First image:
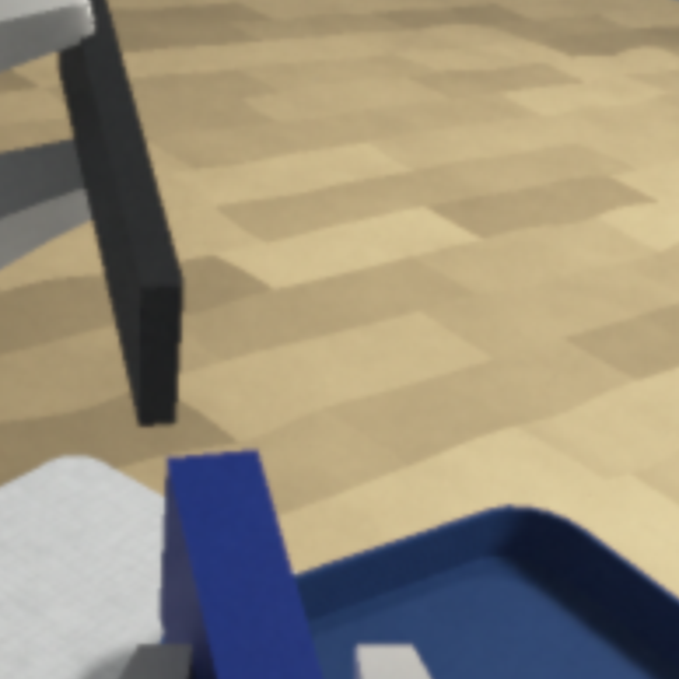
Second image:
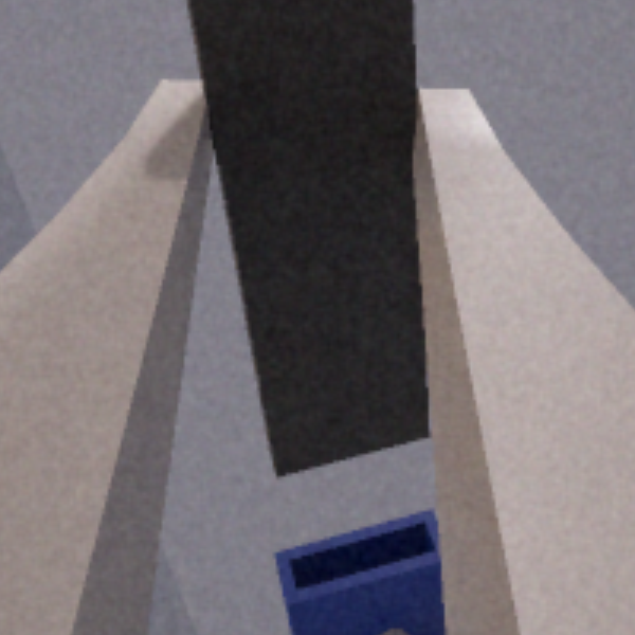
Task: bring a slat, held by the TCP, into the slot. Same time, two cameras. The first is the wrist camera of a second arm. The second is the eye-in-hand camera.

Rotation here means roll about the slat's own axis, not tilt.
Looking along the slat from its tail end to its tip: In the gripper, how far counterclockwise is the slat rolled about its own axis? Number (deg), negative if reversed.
16

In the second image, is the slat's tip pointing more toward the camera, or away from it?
Away

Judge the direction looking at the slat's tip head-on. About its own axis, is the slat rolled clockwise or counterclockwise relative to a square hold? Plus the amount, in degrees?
16° clockwise
